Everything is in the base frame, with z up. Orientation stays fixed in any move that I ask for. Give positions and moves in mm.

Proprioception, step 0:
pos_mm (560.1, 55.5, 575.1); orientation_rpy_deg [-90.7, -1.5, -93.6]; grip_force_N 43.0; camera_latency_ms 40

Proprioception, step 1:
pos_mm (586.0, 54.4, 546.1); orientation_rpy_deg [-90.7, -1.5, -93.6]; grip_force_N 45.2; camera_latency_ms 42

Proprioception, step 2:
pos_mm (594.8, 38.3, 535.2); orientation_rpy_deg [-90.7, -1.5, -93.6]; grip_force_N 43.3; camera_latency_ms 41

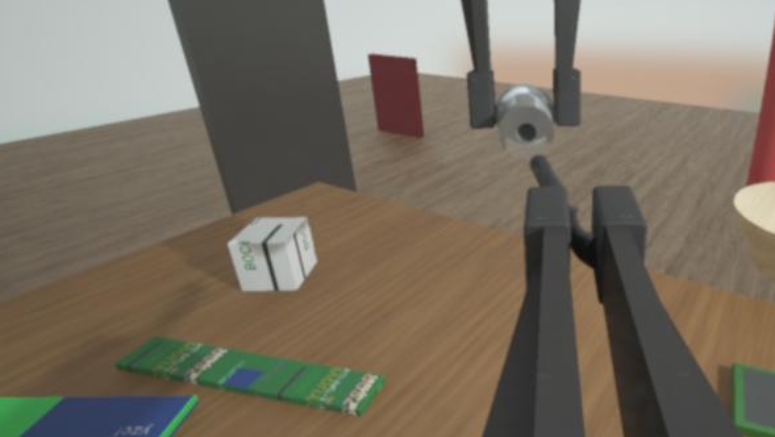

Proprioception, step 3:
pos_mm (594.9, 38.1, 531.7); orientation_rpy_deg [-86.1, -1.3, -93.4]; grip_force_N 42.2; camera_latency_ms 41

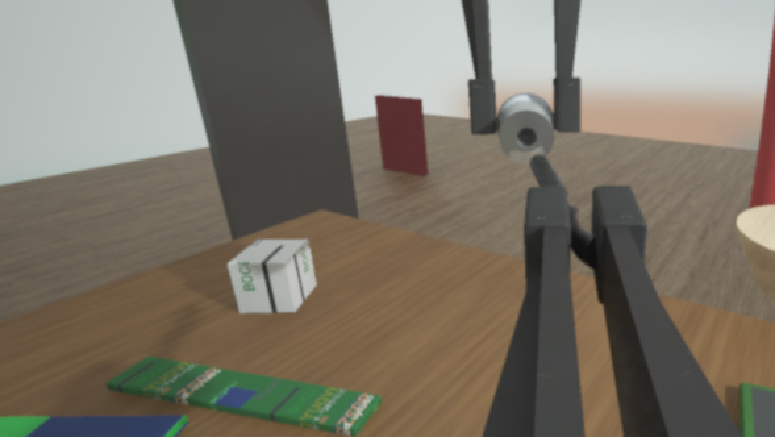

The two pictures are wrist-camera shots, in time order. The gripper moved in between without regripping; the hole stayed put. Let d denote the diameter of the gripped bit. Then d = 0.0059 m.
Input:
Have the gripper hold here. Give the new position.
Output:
(594.9, 38.1, 531.7)
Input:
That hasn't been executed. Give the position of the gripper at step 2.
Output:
(594.8, 38.3, 535.2)
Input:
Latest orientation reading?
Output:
[-86.1, -1.3, -93.4]
